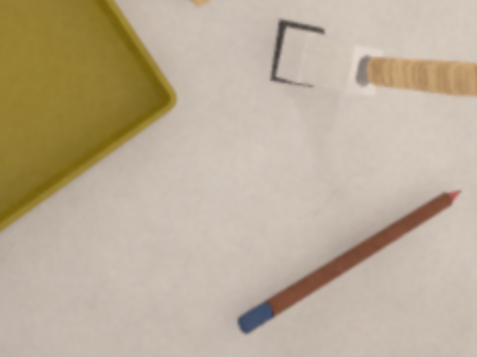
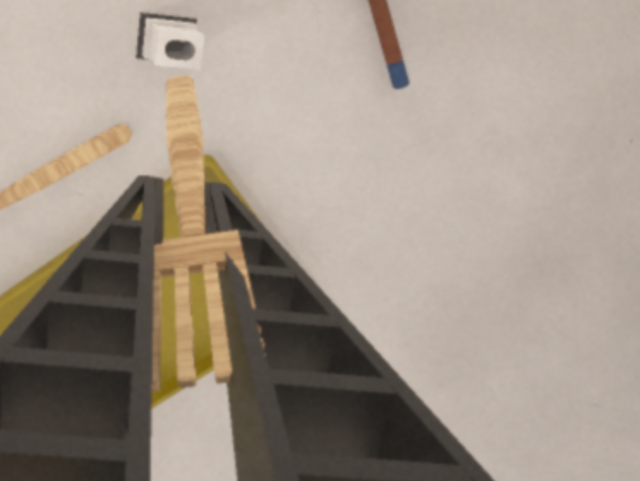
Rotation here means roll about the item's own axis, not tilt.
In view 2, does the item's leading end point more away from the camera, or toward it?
away

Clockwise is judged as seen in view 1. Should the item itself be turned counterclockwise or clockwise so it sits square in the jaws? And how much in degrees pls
clockwise, 15°

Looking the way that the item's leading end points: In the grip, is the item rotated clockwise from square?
no

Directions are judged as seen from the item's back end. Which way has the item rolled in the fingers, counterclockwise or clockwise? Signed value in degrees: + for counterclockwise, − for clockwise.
15
